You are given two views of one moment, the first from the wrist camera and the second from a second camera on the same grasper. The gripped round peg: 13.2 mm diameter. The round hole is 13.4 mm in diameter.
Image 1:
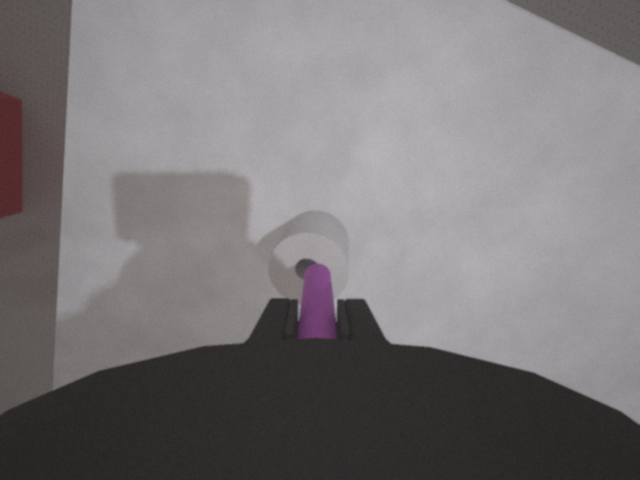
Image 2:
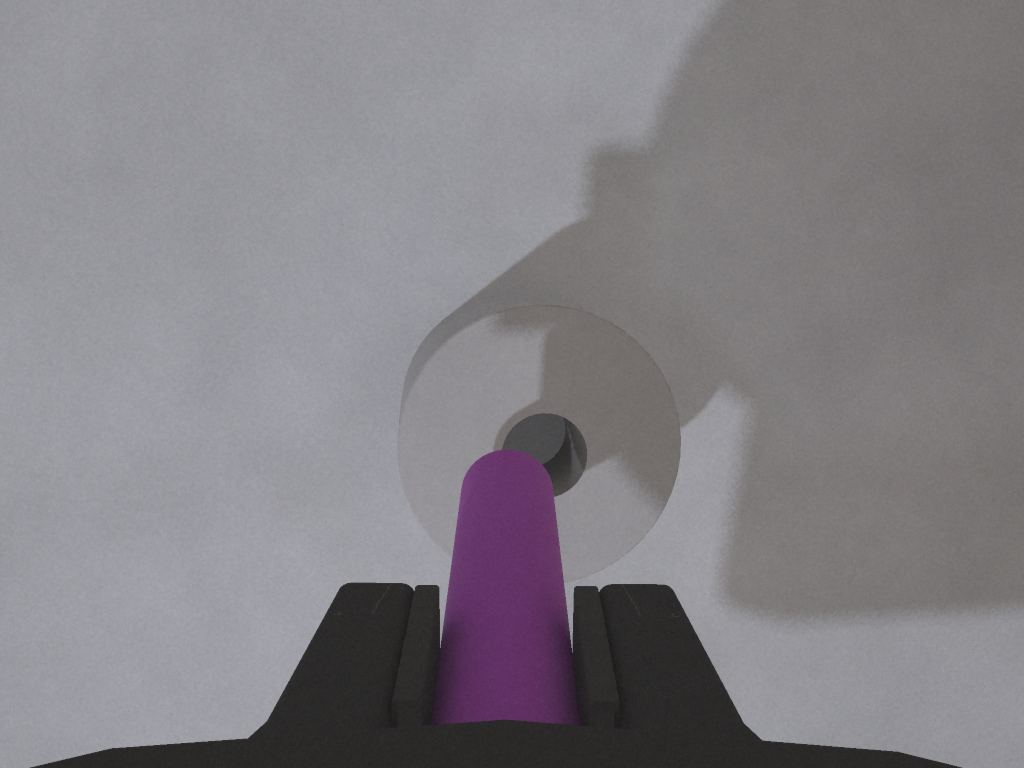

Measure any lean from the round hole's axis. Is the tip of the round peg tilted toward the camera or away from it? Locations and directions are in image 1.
away

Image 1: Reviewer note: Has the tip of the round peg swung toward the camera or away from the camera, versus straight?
The tip has swung 8° away from the camera.

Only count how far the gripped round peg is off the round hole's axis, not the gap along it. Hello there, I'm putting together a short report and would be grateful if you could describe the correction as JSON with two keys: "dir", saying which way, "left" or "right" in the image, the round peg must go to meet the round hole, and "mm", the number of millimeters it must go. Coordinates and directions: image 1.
{"dir": "left", "mm": 6.0}

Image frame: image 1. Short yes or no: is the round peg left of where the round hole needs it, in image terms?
No

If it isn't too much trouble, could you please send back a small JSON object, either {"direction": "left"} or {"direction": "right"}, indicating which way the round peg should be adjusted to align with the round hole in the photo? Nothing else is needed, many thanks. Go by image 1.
{"direction": "left"}

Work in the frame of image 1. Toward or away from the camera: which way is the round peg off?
Toward the camera

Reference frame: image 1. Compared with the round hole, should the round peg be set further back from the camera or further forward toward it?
Further back

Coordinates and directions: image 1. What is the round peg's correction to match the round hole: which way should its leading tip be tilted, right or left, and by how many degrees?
Right, 4 degrees

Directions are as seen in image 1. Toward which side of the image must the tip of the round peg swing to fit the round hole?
Right
